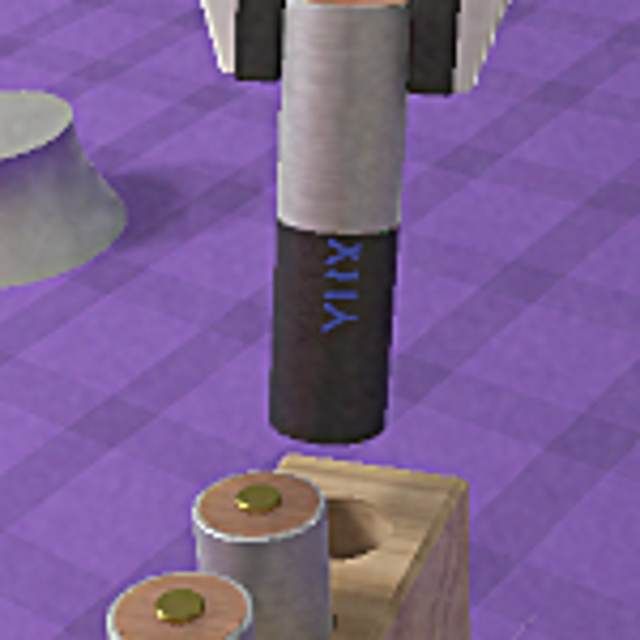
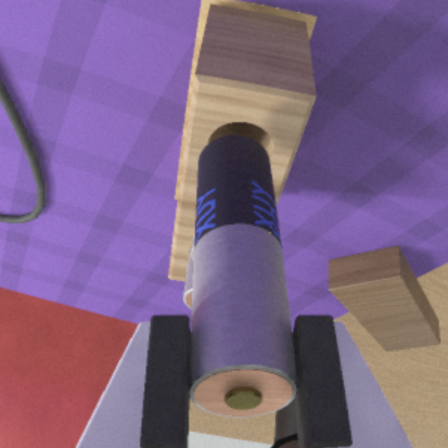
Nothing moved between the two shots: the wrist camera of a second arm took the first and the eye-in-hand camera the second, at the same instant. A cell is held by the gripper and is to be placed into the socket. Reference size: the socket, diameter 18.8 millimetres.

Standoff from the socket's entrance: 14.6 mm
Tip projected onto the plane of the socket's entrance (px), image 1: (331, 504)
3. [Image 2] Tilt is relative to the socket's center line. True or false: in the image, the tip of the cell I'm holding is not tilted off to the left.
False
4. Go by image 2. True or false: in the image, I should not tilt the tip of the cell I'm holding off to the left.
True
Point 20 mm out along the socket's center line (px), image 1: (324, 414)
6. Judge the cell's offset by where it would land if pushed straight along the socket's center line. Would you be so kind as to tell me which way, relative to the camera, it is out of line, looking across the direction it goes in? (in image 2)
Toward the camera
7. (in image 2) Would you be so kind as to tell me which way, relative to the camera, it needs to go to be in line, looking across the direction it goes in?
Away from the camera
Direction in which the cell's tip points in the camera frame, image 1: [-0.04, 0.93, 0.36]
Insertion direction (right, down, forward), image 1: [0.07, 0.89, 0.46]
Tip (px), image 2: (234, 164)
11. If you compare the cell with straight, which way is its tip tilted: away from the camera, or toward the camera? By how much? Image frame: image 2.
Away from the camera, 8 degrees
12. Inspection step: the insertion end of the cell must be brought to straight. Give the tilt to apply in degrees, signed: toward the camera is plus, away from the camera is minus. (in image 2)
8°
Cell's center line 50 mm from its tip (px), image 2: (240, 323)
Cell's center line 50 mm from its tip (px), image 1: (344, 102)
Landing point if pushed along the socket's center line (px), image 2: (236, 128)
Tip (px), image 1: (326, 424)
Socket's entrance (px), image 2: (240, 147)
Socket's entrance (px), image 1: (331, 527)
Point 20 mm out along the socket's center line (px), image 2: (237, 197)
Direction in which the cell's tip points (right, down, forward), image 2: [0.00, -0.79, 0.61]
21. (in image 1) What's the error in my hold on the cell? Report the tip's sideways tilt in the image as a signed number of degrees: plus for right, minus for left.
-6°
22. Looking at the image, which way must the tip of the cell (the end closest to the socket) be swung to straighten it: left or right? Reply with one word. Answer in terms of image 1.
right
